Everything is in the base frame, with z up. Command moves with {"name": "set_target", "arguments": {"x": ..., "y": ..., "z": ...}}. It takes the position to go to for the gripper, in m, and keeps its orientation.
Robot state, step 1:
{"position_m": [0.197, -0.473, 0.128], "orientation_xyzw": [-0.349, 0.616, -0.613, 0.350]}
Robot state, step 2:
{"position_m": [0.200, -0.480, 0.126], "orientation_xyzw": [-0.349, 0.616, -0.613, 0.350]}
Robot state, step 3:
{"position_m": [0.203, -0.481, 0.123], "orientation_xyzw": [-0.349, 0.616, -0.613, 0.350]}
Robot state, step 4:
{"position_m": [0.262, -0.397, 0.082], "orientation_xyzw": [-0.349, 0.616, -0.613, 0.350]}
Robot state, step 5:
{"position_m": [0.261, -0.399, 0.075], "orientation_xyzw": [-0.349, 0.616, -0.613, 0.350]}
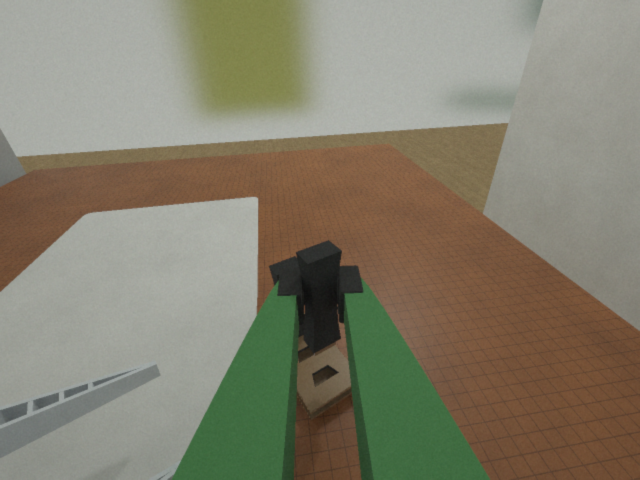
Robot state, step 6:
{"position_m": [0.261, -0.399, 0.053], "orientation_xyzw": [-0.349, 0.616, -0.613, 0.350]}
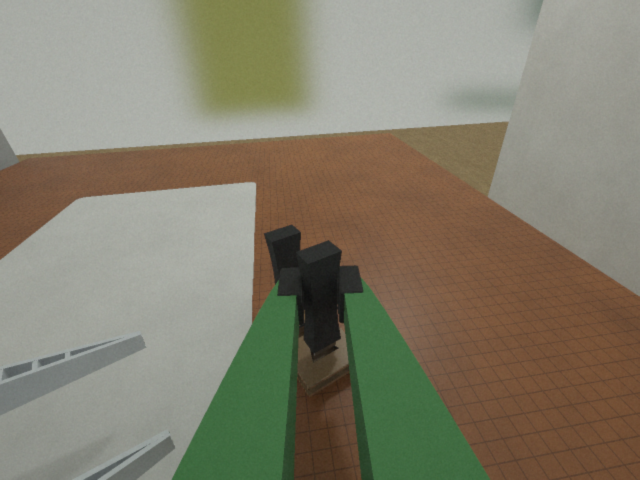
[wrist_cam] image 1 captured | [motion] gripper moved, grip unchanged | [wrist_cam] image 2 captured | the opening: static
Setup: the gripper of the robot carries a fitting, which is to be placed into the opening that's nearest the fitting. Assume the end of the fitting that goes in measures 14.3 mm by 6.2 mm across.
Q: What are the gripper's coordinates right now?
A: [0.261, -0.399, 0.053]
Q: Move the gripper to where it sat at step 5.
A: {"name": "set_target", "arguments": {"x": 0.261, "y": -0.399, "z": 0.075}}
